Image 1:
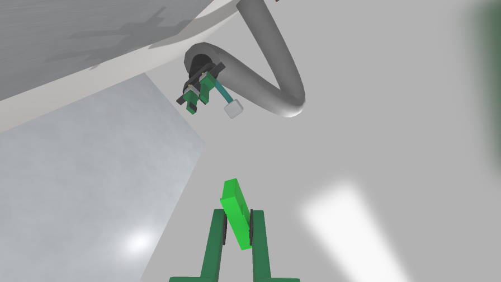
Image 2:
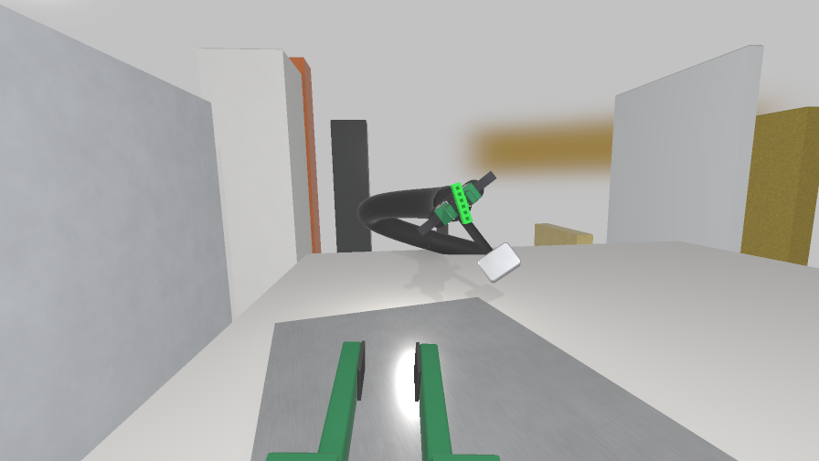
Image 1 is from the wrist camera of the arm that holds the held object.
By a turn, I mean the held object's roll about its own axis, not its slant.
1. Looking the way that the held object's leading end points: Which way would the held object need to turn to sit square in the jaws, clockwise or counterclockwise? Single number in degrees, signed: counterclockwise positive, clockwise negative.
-20

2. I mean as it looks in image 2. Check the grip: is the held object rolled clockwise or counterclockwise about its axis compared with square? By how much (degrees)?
clockwise, 20°

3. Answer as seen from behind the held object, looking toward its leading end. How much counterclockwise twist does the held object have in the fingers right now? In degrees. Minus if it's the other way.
20
